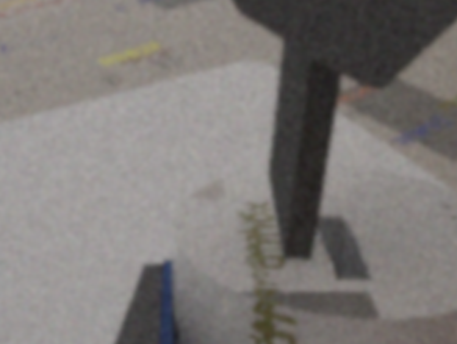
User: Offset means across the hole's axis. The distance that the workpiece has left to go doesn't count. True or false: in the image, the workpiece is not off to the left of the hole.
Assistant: False
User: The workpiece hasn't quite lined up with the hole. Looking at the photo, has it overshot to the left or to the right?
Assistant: It has overshot to the left.
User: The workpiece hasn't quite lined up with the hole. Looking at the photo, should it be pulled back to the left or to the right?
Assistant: It should be pulled back to the right.
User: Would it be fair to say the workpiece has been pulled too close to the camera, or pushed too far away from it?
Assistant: pushed
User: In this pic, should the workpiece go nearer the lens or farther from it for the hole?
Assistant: Nearer
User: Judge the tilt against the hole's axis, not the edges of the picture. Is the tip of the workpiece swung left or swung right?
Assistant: It's swung left.
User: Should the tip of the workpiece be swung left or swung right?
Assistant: It should be swung right.
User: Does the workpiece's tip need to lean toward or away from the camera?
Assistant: It needs to lean toward the camera.
